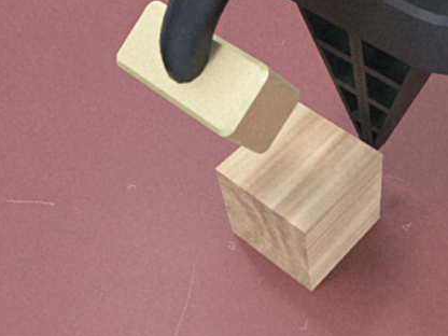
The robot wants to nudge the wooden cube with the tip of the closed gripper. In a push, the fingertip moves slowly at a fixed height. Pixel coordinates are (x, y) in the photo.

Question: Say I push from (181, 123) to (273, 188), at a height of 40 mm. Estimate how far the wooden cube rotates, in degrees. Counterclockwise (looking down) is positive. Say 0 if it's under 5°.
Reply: 18
